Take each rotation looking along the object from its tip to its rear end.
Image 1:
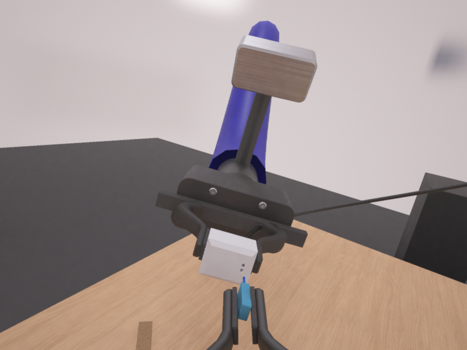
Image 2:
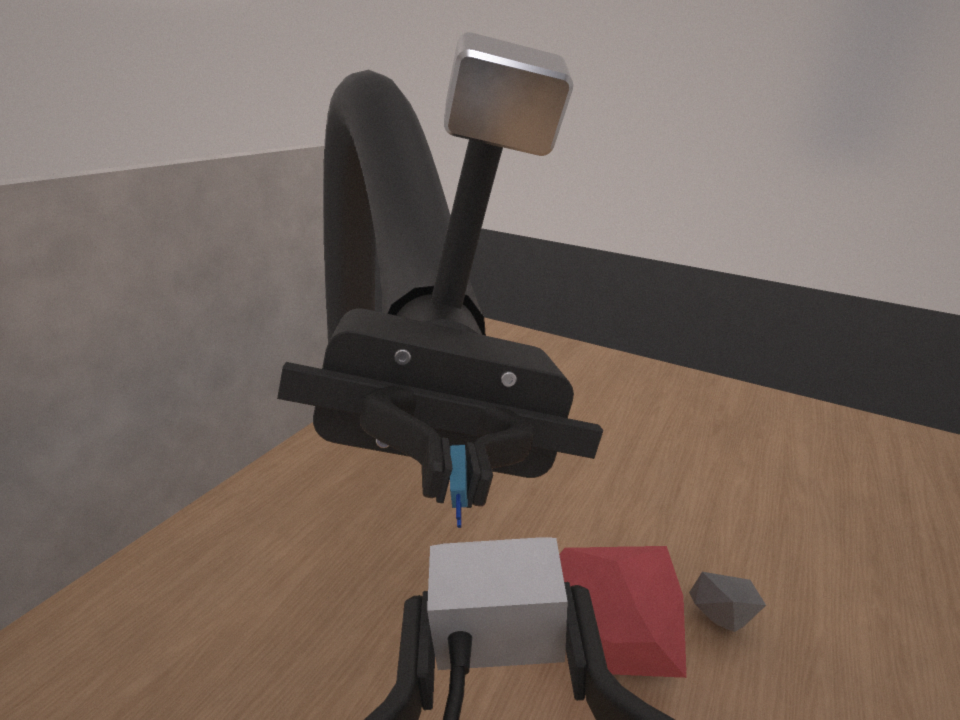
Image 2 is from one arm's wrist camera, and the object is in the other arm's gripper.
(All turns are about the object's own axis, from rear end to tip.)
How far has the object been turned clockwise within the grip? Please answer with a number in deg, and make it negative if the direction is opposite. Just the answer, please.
-19
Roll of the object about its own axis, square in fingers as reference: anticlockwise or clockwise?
anticlockwise
